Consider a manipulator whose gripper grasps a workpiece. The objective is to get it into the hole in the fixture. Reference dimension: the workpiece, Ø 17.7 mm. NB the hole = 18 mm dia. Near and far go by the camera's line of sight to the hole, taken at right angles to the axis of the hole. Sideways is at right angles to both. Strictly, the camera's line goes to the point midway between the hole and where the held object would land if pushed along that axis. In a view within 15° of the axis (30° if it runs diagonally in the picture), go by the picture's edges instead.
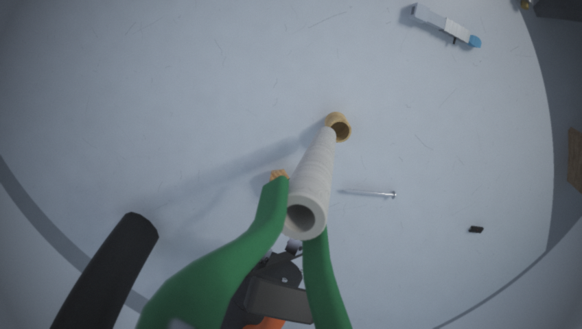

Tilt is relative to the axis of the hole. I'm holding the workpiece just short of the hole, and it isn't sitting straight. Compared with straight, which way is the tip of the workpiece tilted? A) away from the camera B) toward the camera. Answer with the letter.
A

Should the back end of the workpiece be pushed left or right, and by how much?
Right, 5°

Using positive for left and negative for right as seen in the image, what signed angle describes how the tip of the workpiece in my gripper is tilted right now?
-5°

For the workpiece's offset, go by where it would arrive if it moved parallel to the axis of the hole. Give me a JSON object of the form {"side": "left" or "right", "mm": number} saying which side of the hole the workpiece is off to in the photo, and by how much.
{"side": "left", "mm": 12.6}

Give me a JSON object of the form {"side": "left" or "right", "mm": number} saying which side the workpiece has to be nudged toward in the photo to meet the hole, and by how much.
{"side": "right", "mm": 12.6}
